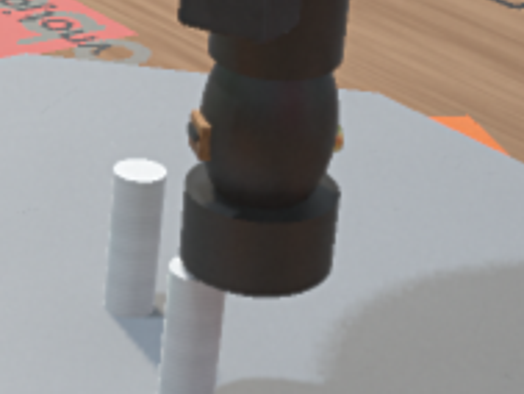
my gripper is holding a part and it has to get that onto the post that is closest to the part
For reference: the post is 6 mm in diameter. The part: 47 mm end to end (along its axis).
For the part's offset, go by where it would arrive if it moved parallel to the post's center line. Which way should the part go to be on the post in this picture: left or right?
left
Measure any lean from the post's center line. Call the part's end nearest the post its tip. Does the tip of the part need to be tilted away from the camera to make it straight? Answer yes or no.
no
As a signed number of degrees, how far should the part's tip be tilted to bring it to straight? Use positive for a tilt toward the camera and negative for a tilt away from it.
+2.6°
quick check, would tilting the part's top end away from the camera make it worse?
no
